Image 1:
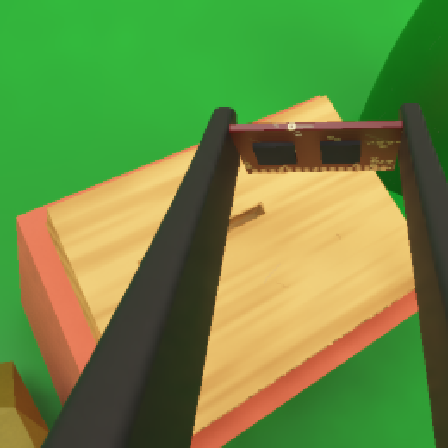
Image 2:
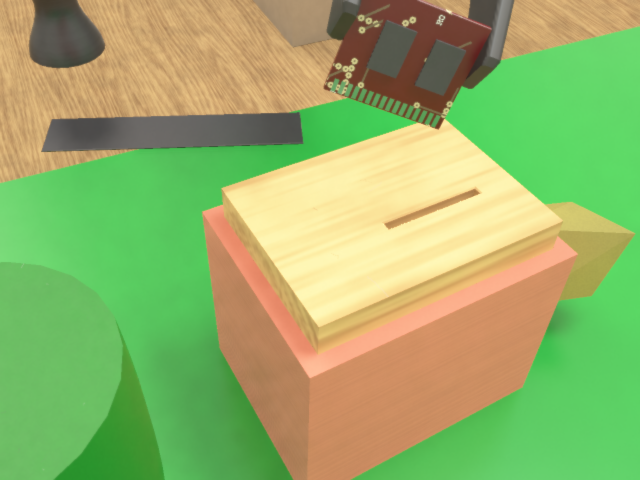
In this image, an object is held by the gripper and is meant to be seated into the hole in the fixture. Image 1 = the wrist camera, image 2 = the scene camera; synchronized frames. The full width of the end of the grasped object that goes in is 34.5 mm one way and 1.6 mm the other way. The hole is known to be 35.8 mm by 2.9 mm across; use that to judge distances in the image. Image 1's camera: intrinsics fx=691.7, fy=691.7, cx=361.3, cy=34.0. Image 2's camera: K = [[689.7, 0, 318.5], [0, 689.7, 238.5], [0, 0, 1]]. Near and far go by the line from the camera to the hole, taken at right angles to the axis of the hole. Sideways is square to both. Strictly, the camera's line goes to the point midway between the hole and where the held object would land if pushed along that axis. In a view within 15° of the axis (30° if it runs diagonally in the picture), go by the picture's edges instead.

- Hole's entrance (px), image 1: (205, 235)
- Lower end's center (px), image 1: (321, 168)
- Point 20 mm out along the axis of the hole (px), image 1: (220, 206)
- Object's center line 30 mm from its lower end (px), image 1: (316, 126)
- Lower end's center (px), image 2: (381, 108)
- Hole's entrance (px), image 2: (433, 207)
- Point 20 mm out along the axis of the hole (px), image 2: (443, 157)
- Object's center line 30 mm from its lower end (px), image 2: (430, 5)
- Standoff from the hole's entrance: 38.6 mm
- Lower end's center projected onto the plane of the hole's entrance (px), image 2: (370, 212)
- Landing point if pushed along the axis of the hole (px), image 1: (278, 228)

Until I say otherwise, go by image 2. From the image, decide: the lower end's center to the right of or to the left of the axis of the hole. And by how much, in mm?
Left, 19.2 mm

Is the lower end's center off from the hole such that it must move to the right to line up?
Yes

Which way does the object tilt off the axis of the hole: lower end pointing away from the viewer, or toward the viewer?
Toward

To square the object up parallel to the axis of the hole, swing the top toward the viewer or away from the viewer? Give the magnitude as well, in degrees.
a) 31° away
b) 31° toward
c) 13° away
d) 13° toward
d

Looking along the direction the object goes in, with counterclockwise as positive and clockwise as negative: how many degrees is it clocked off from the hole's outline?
-31°

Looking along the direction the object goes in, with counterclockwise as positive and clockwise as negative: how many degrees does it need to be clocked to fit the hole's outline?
31°

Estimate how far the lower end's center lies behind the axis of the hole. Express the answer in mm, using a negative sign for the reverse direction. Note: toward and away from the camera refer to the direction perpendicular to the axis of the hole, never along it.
-6.6

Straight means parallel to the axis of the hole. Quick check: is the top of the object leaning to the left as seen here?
No.

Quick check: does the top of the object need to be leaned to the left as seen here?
Yes.
